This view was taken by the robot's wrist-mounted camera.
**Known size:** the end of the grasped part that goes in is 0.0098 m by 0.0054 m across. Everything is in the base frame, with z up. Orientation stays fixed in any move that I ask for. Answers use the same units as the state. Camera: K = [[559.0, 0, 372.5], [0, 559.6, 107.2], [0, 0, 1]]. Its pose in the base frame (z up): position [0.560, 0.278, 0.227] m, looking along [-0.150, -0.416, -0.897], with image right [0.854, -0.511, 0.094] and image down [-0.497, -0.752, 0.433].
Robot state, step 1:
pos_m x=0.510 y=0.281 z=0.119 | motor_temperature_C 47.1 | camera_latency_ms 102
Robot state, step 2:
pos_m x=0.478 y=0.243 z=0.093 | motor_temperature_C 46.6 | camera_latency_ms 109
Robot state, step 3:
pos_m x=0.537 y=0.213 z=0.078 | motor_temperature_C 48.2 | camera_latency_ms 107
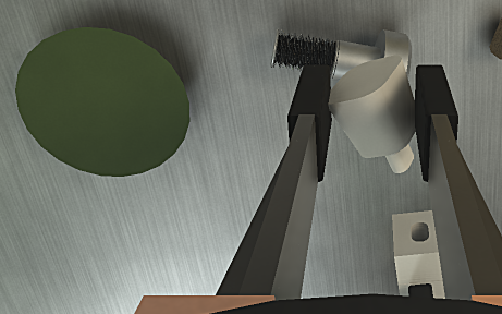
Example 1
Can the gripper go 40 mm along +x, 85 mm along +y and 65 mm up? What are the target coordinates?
x=0.577 y=0.298 z=0.143

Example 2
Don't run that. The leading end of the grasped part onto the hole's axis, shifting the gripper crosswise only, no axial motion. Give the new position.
x=0.539 y=0.212 z=0.076

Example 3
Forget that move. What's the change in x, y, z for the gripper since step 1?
x=0.027 y=-0.068 z=-0.041
